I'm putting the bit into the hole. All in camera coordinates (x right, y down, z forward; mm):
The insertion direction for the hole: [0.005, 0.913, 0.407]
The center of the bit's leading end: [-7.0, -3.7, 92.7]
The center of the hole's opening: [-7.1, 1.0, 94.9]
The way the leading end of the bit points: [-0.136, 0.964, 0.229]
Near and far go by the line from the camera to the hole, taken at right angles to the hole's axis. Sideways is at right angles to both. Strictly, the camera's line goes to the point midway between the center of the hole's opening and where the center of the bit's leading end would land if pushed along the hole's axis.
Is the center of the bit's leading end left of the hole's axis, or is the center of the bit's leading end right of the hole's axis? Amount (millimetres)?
Right, 0.1 mm

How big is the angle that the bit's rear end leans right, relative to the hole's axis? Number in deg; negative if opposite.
9

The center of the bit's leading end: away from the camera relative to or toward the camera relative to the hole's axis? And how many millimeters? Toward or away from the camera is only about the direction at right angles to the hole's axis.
Toward, 0.1 mm

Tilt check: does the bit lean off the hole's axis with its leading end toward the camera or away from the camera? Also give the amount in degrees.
Toward, 10°
